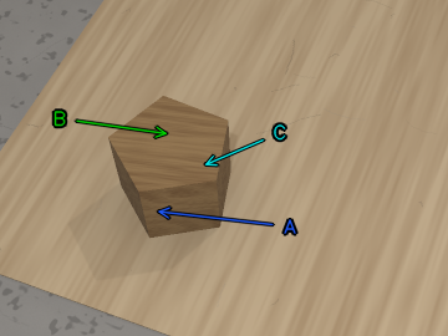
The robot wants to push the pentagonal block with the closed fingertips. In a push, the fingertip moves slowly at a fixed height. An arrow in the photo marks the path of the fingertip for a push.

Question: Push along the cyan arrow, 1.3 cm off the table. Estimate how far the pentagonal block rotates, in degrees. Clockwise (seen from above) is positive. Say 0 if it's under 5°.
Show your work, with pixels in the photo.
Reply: The push goes from [263, 139] to [206, 164].
In the photo, it goes mostly left.
The center of mass is at [175, 169]. Projected to the push's height, it's at [176, 177].
The push's line passes through the center of mass.
Pushing left, through the center of mass, slides it with almost no turn.
Answer: 0
